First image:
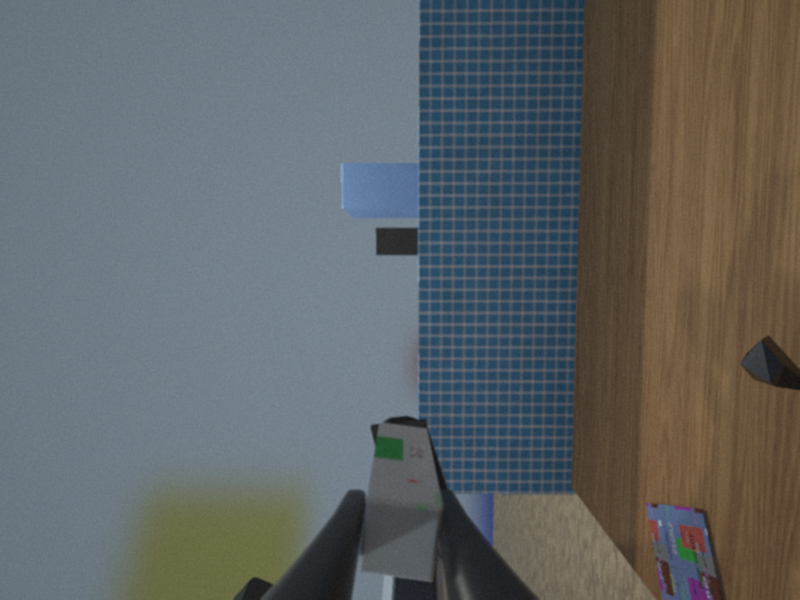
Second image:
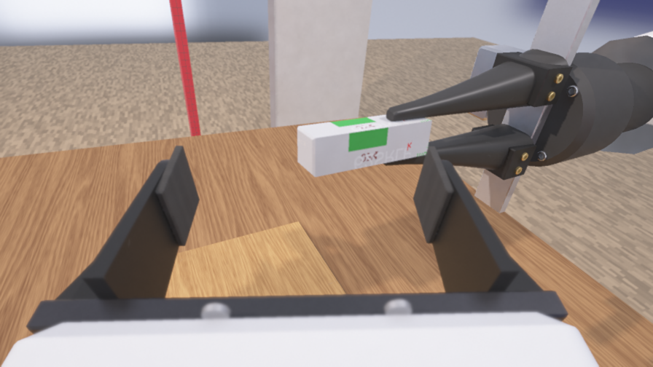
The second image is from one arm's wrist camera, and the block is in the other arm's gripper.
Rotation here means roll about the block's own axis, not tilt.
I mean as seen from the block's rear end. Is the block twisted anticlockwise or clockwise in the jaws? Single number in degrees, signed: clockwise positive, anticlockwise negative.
+8

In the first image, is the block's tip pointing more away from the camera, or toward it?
away

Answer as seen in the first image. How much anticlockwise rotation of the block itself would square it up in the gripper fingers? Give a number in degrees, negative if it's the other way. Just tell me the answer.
+8

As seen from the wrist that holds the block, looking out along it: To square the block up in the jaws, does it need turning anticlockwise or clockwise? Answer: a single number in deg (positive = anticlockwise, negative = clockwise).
+8

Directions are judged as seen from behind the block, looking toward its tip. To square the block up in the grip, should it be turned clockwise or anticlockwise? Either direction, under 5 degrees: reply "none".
anticlockwise
